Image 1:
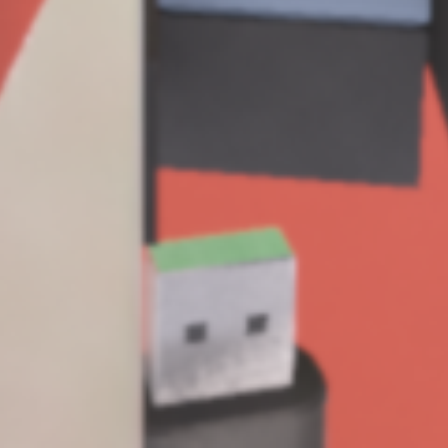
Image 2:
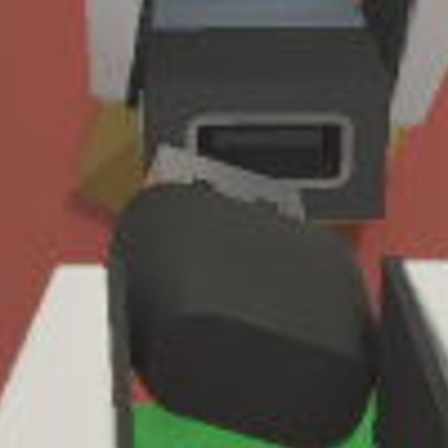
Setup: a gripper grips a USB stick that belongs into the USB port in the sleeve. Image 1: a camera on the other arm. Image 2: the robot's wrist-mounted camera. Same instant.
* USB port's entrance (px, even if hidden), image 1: (286, 134)
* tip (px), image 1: (220, 249)
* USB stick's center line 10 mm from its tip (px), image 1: (217, 357)
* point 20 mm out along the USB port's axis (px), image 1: (279, 352)
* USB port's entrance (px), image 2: (269, 151)
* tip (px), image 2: (219, 188)
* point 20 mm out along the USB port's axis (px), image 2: (298, 260)
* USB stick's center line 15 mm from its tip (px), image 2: (236, 276)
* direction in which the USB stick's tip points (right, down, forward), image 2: [-0.03, -0.30, 0.95]
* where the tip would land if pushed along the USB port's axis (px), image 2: (210, 138)
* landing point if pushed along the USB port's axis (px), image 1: (222, 138)

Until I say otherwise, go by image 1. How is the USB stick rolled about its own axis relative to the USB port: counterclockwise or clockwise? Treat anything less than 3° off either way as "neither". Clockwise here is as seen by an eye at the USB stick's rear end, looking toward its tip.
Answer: clockwise

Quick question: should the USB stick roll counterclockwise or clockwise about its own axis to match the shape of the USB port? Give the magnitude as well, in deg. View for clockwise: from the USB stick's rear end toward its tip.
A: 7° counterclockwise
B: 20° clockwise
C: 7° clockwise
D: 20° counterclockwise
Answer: D

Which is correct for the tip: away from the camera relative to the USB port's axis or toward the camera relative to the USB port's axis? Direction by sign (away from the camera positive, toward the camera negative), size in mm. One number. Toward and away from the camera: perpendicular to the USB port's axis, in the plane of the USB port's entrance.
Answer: -1.2

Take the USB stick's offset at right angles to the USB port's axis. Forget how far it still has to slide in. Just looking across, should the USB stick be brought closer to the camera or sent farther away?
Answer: farther away

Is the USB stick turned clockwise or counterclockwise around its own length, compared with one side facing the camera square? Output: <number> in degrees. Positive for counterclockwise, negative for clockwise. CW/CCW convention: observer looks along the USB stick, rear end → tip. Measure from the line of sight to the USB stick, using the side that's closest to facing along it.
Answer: -17

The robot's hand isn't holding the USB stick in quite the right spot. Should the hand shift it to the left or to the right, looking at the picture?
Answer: It should shift it to the right.

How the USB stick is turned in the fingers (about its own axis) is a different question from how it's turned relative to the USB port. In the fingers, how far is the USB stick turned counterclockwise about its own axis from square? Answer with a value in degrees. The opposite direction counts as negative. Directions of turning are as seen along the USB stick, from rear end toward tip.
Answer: -20

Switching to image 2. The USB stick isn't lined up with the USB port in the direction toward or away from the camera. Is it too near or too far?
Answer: Too near
